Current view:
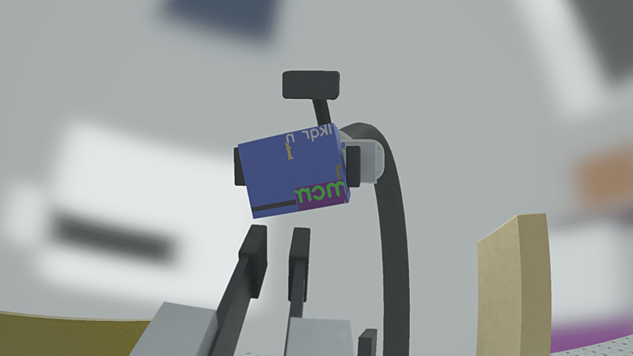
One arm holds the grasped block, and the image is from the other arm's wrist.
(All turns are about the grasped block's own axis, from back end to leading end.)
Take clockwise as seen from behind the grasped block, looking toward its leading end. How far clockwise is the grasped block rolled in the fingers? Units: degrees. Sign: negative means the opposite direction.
11

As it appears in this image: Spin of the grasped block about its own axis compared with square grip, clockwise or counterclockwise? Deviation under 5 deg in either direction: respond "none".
counterclockwise

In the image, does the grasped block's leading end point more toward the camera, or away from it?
toward
